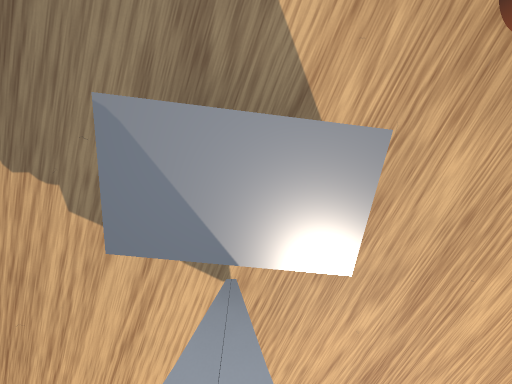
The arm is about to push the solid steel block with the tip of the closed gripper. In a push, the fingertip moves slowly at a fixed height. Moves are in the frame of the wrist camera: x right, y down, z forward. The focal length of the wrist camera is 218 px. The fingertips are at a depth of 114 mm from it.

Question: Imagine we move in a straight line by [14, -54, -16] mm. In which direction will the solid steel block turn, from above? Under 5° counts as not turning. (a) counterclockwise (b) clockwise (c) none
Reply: a

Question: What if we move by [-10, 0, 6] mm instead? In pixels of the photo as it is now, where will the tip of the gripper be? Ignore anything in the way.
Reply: [214, 282]
